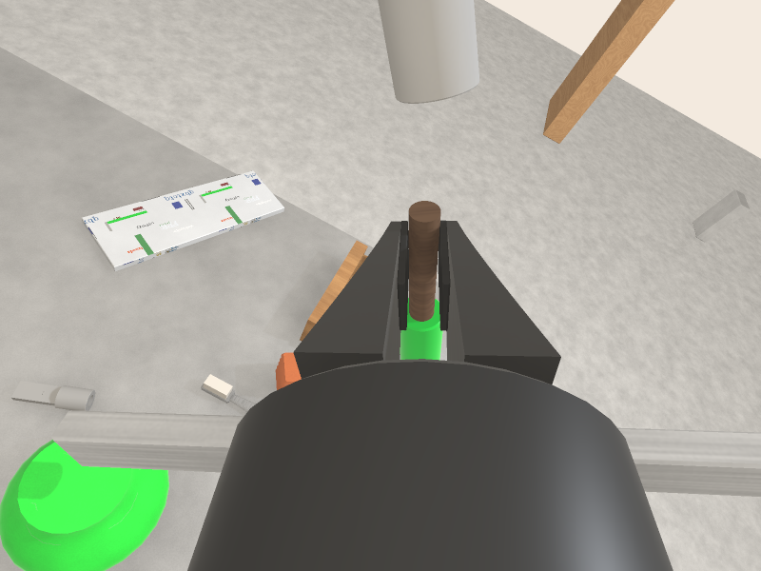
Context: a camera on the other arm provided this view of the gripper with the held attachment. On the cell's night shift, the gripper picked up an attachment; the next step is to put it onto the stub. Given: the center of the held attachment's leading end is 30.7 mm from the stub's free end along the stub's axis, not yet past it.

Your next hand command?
Swing the attachment's back end 10° right and 13° toward the camera, pivoting on its leading end. Shift the attachment 1.6 mm left. Then slide it straight on.
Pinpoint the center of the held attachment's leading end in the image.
x=436, y=90
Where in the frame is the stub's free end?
x=424, y=211
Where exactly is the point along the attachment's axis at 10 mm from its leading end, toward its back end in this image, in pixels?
x=429, y=32
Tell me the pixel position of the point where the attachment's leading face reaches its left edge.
x=395, y=98
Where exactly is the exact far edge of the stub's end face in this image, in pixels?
x=425, y=200
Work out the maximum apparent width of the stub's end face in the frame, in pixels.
32 px
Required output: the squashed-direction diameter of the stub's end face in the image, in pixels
21 px
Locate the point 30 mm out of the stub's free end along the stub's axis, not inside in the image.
x=428, y=93
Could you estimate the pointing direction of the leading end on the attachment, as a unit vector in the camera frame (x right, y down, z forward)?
[0.21, 0.79, 0.58]
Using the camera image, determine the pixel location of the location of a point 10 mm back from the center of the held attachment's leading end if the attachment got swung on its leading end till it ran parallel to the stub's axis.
x=439, y=35
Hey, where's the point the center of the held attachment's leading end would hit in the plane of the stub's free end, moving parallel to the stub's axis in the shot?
x=431, y=210
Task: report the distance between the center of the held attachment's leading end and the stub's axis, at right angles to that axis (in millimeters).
1.6 mm
